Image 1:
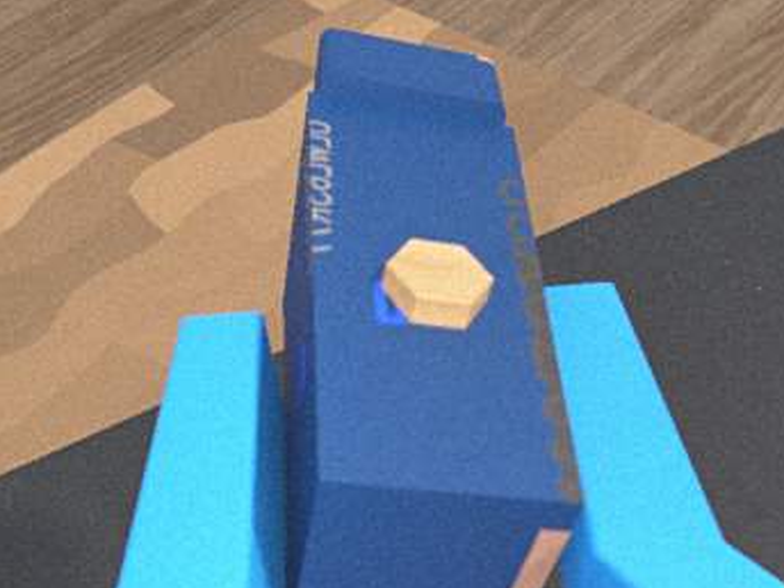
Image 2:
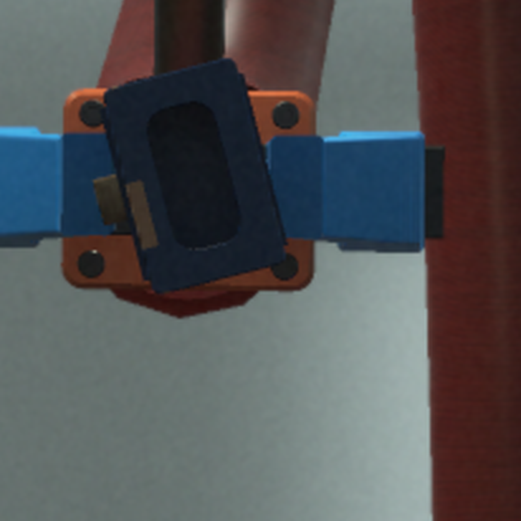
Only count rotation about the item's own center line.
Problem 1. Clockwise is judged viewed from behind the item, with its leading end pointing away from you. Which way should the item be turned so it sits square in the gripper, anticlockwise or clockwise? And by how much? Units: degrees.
15° anticlockwise
